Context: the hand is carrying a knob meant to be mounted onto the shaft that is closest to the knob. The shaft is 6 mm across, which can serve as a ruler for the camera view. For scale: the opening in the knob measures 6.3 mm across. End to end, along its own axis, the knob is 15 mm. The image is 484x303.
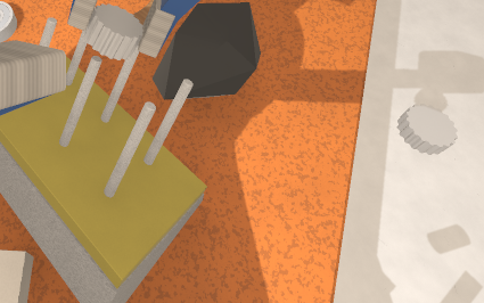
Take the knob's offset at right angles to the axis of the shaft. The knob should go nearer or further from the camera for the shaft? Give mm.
Nearer, 3.3 mm.
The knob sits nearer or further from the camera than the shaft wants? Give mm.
Further, 3.3 mm.
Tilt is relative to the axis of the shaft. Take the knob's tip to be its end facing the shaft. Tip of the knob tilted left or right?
Left
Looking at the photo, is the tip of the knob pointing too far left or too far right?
It's pointing too far left.
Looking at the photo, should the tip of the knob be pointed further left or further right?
It should be pointed further right.
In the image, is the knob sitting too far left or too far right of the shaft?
Right
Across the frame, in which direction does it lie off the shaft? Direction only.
right
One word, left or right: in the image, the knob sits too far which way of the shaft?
right
